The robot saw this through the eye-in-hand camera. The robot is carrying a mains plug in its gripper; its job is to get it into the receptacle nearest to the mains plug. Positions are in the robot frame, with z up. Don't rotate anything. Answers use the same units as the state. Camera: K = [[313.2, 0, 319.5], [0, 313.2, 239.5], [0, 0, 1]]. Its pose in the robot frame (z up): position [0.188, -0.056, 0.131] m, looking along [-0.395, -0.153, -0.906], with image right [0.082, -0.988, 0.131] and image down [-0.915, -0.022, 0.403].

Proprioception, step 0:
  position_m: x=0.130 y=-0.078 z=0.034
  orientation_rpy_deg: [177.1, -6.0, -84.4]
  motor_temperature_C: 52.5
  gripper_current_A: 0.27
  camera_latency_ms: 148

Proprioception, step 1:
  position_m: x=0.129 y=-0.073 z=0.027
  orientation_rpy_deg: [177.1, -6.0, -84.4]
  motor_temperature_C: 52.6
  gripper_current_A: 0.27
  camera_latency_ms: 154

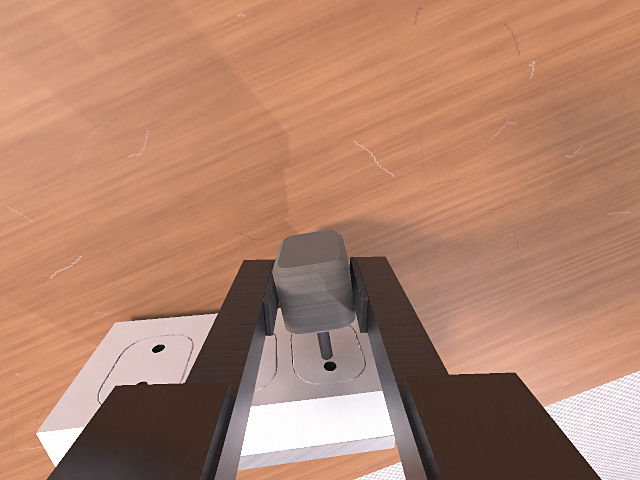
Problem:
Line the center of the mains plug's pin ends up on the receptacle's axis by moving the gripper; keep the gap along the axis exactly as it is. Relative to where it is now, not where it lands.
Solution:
x=0.000 y=0.000 z=0.000
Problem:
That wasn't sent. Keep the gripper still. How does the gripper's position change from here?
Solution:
x=0.000 y=0.000 z=0.000
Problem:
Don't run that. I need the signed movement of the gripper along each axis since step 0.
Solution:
x=-0.001 y=0.005 z=-0.007
